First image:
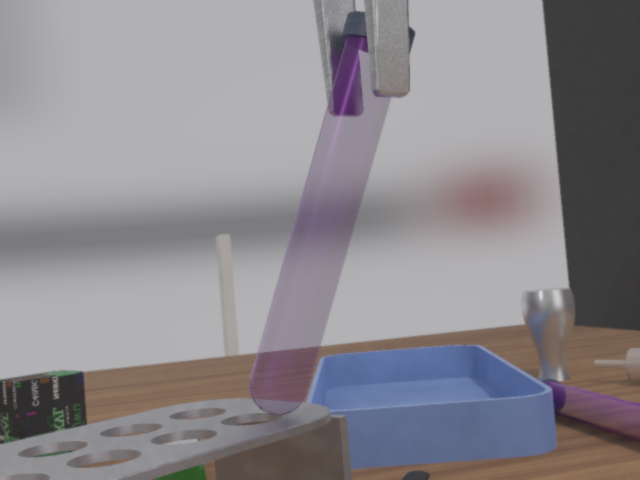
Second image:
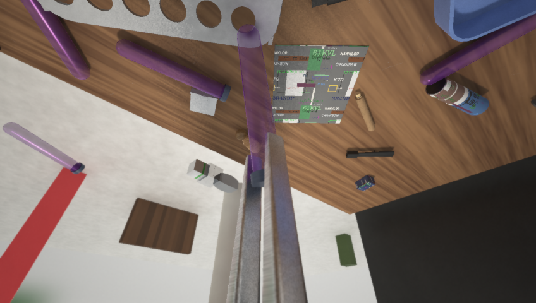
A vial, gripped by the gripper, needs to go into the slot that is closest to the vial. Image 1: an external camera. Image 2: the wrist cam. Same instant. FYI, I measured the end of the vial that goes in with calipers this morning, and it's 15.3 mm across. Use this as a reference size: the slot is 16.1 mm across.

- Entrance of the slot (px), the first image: [251, 418]
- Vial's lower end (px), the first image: [270, 412]
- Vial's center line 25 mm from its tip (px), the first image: [296, 321]
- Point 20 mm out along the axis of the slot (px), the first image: [245, 342]
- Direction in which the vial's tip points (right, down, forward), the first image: [-0.27, 0.96, 0.03]
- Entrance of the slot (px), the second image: [243, 20]
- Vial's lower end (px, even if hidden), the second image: [247, 28]
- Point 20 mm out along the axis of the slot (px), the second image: [240, 34]
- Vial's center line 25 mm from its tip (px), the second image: [251, 58]
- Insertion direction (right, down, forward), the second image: [0.00, -0.79, 0.61]
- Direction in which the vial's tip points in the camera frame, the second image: [-0.14, -0.94, 0.31]
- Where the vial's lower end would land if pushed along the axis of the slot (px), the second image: [247, 27]
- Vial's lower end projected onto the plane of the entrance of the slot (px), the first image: [271, 417]
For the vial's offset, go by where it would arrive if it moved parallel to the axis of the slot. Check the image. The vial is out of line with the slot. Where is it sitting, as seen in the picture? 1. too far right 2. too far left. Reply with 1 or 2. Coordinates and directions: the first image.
1
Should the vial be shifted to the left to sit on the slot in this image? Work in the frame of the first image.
Yes
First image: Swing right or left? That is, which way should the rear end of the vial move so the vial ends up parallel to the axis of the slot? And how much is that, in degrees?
20° left
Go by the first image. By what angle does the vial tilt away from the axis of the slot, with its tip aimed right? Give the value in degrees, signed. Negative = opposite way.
-20
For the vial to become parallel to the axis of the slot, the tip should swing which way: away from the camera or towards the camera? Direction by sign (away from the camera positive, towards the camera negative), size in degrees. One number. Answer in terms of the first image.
-6
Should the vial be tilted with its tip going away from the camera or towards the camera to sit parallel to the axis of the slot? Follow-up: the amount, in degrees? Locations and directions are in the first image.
6° towards
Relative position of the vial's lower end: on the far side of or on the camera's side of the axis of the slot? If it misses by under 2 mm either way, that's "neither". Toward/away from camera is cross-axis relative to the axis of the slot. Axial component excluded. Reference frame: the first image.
neither
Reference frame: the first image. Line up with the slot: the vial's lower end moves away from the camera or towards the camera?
Away
